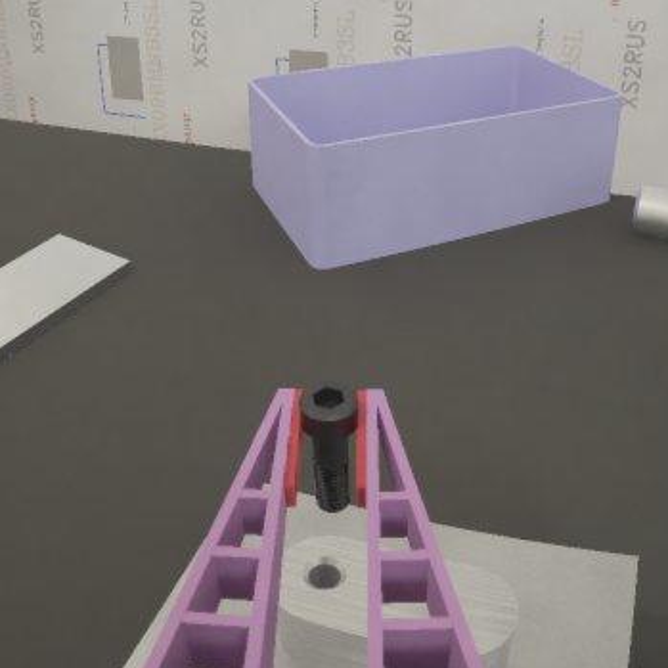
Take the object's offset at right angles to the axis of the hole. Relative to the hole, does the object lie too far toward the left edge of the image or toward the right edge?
It lies too far toward the right edge.
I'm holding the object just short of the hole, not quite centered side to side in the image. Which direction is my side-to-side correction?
Leftward.
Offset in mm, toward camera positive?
7.1 mm
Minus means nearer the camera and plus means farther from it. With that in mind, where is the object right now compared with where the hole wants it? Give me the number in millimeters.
-7.1 mm
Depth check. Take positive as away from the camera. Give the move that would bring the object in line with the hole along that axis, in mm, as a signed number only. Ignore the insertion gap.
+7.1
